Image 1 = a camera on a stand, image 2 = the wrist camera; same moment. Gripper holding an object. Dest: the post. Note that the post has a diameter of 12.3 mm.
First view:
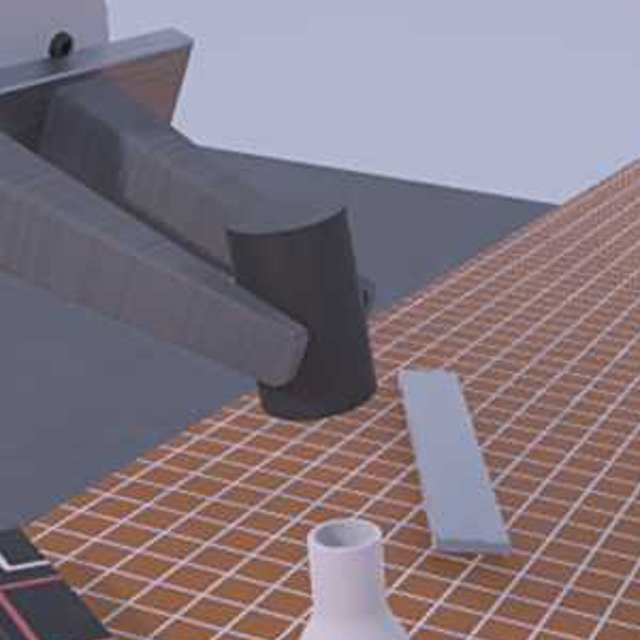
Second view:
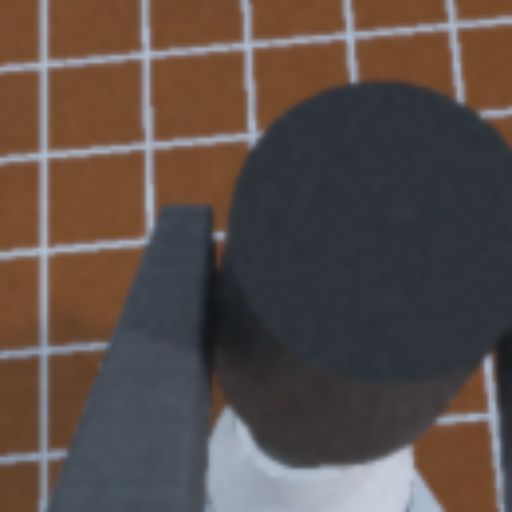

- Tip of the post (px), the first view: (344, 534)
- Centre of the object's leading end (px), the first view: (319, 395)
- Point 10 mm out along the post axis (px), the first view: (340, 478)
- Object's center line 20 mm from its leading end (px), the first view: (297, 277)
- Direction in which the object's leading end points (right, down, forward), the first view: [0.14, 0.89, 0.43]
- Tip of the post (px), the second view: (304, 410)
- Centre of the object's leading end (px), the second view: (337, 339)
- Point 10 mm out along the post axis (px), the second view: (301, 380)
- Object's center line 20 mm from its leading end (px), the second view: (366, 272)
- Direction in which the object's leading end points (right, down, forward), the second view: [-0.10, 0.31, 0.94]
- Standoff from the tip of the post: 25.5 mm
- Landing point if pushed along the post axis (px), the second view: (339, 420)
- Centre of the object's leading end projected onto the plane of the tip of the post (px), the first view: (331, 540)

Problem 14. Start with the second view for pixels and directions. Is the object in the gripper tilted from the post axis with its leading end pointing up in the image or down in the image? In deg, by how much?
3 deg up

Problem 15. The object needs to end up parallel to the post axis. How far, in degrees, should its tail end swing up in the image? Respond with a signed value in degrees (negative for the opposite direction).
3

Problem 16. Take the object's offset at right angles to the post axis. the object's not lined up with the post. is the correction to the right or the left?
to the left

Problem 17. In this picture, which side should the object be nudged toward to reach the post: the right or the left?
It should be nudged toward the left.

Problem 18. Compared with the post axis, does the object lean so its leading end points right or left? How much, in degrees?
6 deg left

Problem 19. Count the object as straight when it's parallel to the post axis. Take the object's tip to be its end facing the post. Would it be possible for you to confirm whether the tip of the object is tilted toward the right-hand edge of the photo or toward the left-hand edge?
It is tilted toward the left-hand edge.

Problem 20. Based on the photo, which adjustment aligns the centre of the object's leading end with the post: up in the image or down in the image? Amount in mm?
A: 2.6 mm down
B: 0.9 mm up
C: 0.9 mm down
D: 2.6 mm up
B

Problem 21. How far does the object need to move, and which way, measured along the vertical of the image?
0.9 mm toward the top

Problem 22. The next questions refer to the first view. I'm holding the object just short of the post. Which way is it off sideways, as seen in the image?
Left.

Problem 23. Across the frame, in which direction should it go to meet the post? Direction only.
right
